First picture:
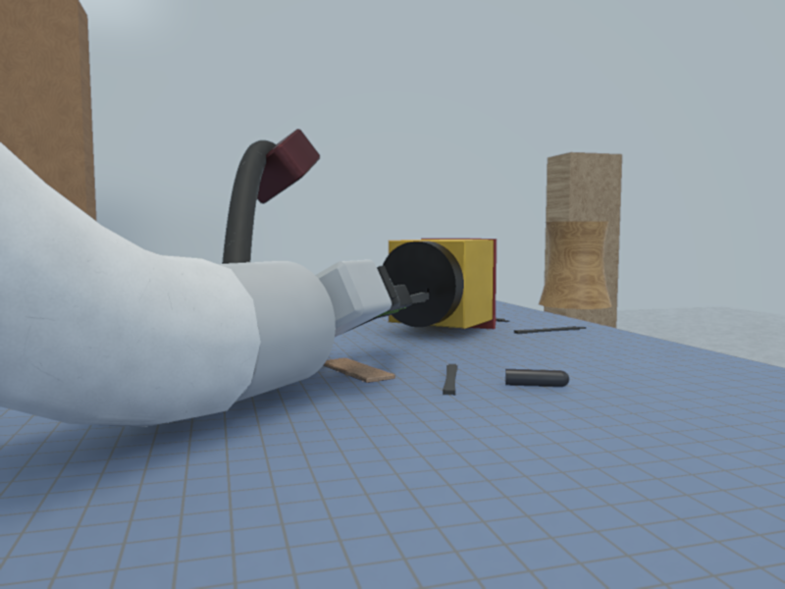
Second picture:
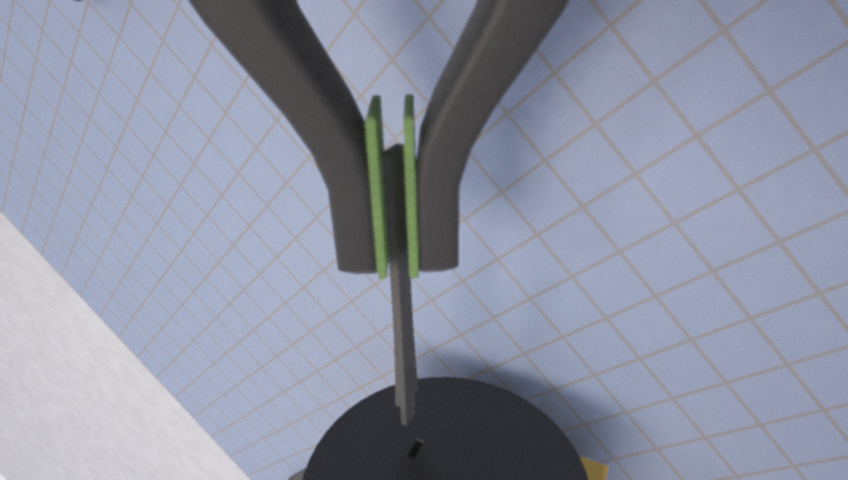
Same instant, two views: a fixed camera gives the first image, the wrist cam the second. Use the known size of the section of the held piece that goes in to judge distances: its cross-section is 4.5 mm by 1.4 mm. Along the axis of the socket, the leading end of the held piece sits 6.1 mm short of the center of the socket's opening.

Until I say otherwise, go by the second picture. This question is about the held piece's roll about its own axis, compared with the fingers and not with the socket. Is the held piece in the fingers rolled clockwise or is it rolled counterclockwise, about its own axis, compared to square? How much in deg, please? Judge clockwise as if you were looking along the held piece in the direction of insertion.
Clockwise, 27 degrees
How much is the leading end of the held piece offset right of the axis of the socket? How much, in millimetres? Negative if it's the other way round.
-1.3
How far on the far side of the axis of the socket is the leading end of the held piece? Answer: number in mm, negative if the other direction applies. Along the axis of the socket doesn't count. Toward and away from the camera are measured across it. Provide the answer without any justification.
3.8
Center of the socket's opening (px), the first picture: (427, 291)
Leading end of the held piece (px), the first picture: (428, 296)
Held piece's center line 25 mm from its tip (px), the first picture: (412, 299)
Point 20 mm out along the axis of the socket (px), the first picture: (416, 293)
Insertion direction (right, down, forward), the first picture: [0.48, -0.08, 0.87]
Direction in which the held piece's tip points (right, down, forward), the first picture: [0.48, -0.08, 0.87]
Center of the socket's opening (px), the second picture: (415, 448)
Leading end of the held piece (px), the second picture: (408, 418)
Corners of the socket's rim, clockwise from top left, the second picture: (416, 439), (423, 442), (414, 457), (407, 454)
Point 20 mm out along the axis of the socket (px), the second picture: (412, 389)
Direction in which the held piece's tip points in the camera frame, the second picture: [0.02, 0.87, 0.50]
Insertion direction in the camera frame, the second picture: [0.02, 0.87, 0.50]
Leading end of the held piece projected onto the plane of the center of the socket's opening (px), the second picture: (409, 435)
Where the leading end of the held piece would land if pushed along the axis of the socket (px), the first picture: (431, 295)
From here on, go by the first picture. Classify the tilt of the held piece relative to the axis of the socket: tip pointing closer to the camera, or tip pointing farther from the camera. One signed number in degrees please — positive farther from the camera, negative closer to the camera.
0
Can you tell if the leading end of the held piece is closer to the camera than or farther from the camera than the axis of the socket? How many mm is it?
Closer, 2.4 mm
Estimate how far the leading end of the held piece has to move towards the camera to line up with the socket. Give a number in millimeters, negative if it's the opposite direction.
-2.4
